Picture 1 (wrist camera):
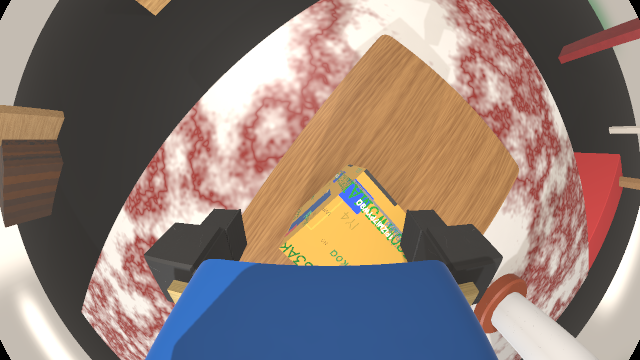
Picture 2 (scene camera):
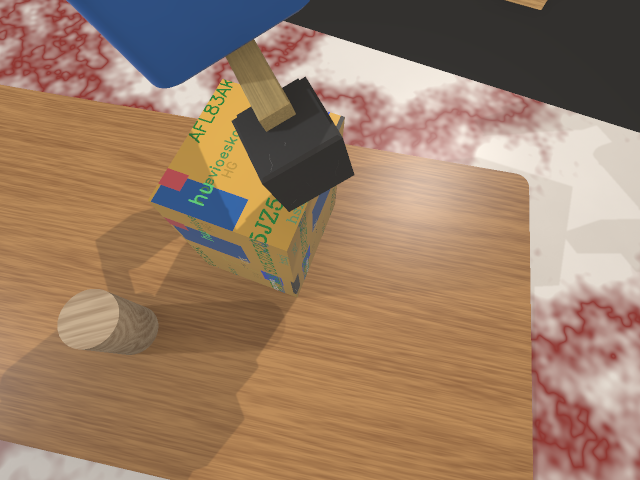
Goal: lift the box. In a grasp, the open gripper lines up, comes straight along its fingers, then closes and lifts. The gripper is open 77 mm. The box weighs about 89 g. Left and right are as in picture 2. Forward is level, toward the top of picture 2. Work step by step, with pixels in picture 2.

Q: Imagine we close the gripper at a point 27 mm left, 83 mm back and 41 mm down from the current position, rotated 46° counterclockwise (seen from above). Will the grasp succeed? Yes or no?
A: Open fingertips: (132, 276) and (288, 329)
Their height above the table: 53 mm
Way in: clear.
Between the pads: nothing. They close 15 mm to the side of it.
Answer: No
